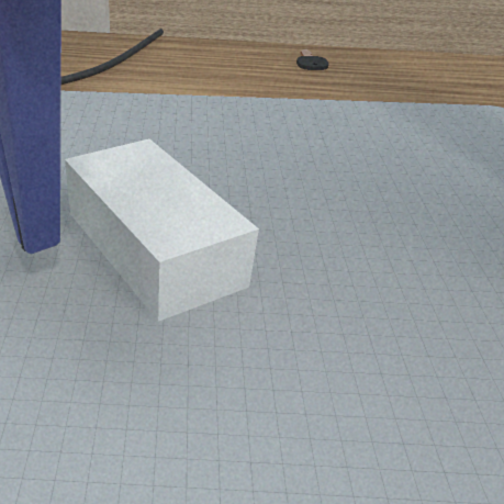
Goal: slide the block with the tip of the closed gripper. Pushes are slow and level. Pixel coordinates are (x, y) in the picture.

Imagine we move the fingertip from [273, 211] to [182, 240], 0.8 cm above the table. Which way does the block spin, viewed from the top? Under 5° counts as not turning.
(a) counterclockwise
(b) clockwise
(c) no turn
b

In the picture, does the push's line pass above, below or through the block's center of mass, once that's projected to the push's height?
Below it

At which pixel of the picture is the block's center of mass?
[153, 220]

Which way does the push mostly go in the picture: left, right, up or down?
left
